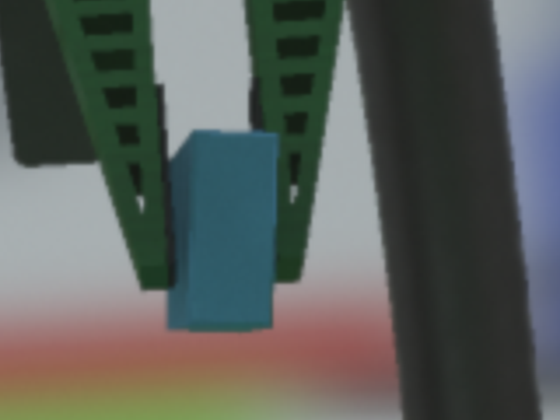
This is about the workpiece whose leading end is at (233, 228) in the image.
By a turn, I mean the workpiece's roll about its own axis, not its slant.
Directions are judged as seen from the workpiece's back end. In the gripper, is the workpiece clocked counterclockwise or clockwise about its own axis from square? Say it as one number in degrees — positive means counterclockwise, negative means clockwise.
5
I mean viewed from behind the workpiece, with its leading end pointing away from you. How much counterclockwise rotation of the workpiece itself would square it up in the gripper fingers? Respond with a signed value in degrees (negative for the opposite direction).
-5
